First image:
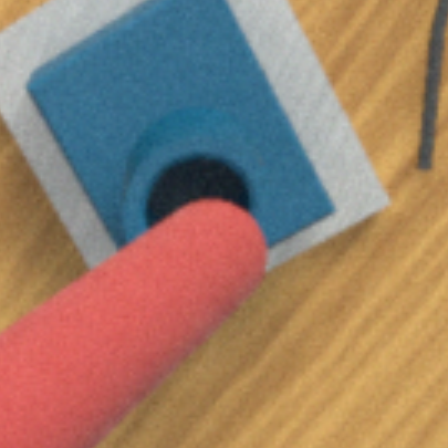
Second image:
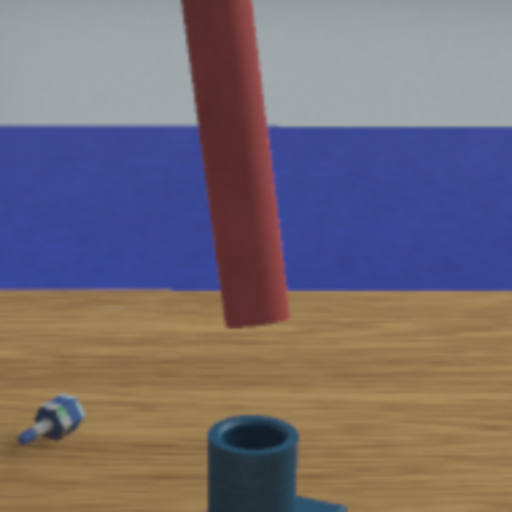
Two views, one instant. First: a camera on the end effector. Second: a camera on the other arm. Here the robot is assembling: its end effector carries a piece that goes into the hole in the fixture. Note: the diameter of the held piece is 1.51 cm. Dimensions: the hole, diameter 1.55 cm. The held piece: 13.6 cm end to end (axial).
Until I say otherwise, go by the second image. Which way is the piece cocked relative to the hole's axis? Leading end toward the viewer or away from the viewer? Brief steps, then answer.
If it were straight, the piece would be seen about 70° from end-on
It's seen about 83° from end-on
Its back end leans 83 - 70 = 13° away from the viewer, so its leading end points toward the viewer
Answer: Toward

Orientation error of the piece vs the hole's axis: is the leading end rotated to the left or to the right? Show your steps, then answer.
Leading end at (257, 322)
50 mm back along its center line: (227, 90)
If it were straight, that would be at (263, 92)
The difference has a component of 36.7 px to the left
At about 4.69 px/mm, that's 36.7 / 4.69 = 7.8 mm
Its back end leans asin(7.8 / 50) = 9° that way, so its leading end points to the right
Answer: Right
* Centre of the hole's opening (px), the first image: (197, 212)
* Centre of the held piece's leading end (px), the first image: (210, 257)
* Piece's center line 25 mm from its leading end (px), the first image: (159, 299)
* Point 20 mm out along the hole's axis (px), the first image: (202, 241)
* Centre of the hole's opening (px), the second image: (253, 434)
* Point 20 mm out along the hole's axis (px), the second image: (255, 356)
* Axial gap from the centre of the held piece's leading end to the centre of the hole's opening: 28.7 mm
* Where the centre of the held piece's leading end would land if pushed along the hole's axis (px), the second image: (254, 435)
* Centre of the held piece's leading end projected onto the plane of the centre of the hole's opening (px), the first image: (203, 213)

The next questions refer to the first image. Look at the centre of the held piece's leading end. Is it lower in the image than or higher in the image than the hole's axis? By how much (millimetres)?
0.2 mm lower
